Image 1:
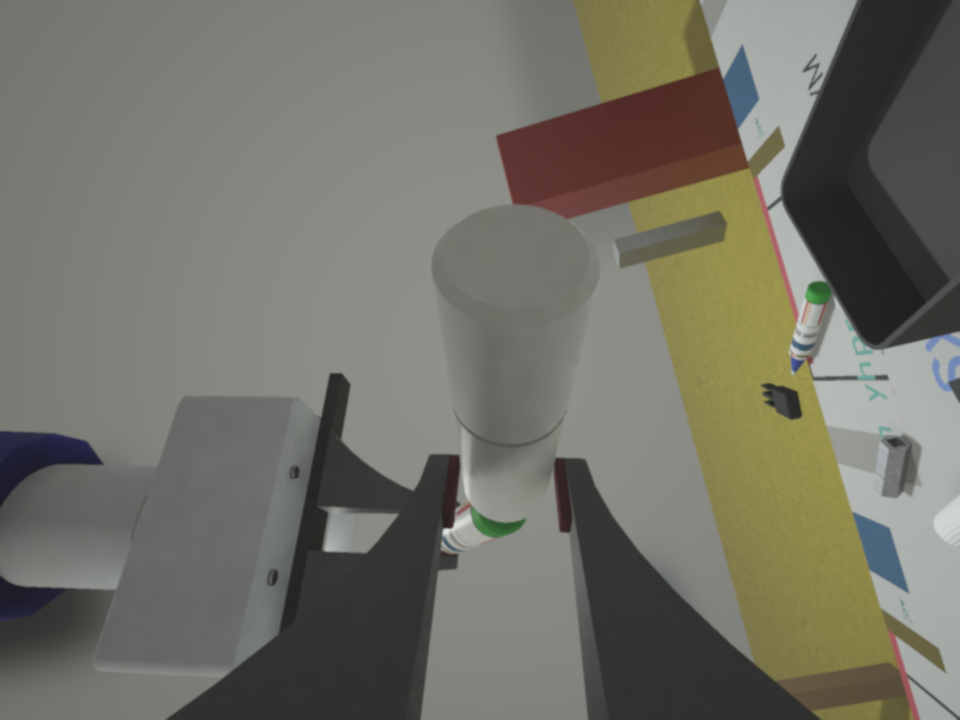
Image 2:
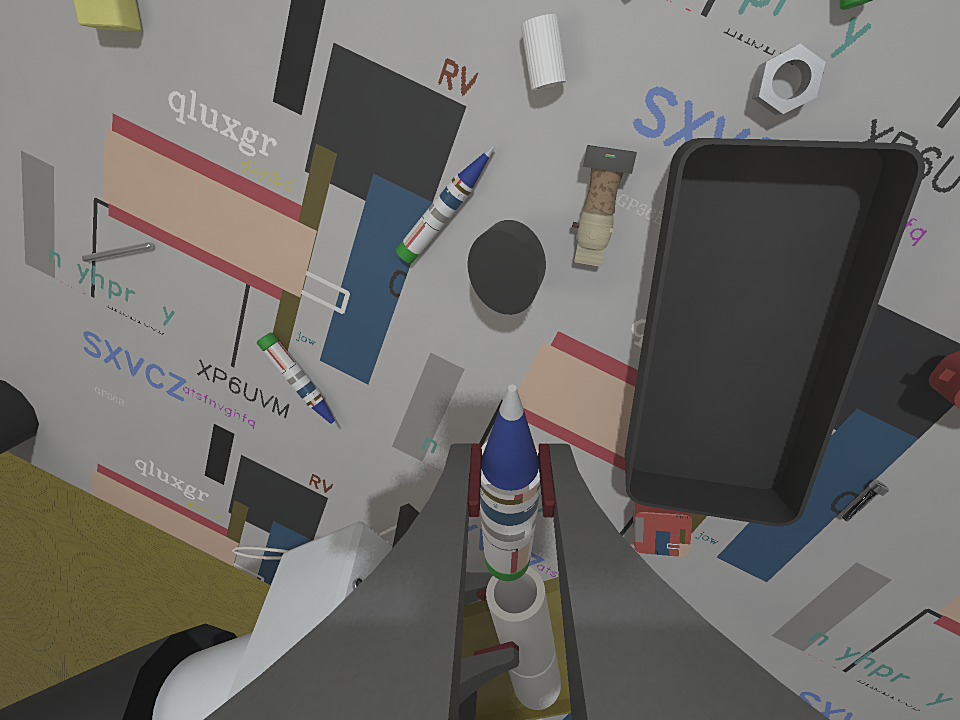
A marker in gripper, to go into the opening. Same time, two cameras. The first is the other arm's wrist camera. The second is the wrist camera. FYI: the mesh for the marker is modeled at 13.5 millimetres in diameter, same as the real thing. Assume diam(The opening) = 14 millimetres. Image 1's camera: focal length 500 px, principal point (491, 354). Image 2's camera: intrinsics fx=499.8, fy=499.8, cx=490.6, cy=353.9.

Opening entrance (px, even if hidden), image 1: (506, 479)
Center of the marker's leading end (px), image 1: (504, 506)
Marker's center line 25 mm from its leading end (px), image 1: (480, 519)
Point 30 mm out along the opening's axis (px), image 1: (504, 519)
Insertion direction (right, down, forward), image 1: [-0.01, -0.57, -0.82]
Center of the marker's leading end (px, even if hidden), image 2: (507, 558)
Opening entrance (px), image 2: (515, 591)
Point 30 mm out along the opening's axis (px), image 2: (501, 535)
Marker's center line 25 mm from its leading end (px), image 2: (508, 529)
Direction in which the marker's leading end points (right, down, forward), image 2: [0.02, 0.62, 0.79]
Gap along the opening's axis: 19 mm
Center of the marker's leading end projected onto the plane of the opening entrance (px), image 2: (515, 591)
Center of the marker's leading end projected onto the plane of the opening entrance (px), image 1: (505, 479)
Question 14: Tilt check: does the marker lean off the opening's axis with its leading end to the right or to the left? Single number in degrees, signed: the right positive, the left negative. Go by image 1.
16
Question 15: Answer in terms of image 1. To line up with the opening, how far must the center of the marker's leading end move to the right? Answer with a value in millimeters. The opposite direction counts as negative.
0
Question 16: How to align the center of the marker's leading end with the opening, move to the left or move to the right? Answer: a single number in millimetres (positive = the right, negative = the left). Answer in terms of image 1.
0
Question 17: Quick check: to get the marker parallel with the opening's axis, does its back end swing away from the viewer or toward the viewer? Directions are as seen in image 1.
Toward
